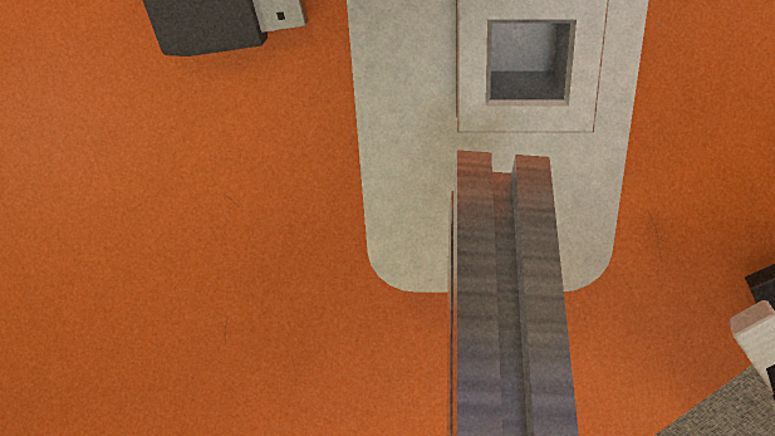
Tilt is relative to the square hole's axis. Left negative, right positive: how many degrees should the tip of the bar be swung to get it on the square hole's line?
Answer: -4.0°
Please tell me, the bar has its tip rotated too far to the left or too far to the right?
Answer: Too far to the right.
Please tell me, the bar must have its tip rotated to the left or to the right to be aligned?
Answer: To the left.
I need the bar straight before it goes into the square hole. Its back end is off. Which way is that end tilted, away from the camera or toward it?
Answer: Away from the camera.
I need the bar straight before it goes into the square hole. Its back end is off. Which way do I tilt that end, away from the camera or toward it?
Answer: Toward the camera.
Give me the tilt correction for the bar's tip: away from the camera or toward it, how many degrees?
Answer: Away from the camera, 19.3°
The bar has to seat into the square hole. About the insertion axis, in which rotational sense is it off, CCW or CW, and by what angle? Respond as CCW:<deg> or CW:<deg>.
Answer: CW:5.8
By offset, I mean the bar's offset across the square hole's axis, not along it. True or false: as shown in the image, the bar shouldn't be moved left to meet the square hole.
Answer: True
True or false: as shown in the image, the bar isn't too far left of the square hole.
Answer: False
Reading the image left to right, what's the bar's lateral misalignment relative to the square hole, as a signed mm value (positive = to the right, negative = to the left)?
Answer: -10 mm
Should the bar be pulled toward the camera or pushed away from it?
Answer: pulled
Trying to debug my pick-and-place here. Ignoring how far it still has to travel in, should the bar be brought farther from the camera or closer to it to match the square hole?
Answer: Closer
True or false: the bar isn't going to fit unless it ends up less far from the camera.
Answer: True
